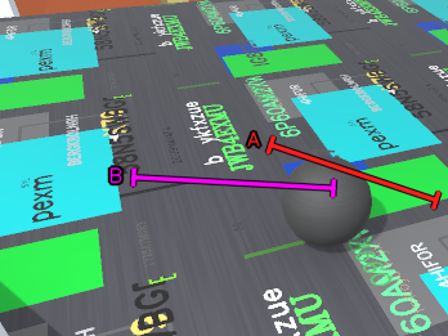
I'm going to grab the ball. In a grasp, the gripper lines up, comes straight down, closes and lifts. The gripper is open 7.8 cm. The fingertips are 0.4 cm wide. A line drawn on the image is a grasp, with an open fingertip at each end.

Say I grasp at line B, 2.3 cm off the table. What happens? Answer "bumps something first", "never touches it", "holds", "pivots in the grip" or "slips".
bumps something first
